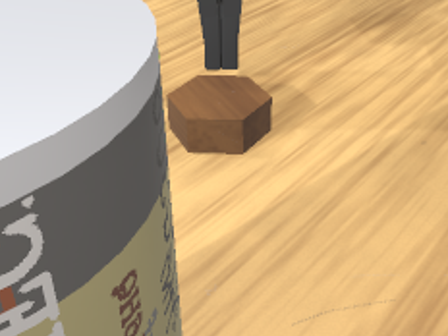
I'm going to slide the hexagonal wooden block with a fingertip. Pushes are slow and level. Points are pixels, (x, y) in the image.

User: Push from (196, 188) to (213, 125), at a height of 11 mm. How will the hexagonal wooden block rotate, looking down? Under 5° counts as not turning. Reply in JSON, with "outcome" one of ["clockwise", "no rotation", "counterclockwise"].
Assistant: {"outcome": "no rotation"}
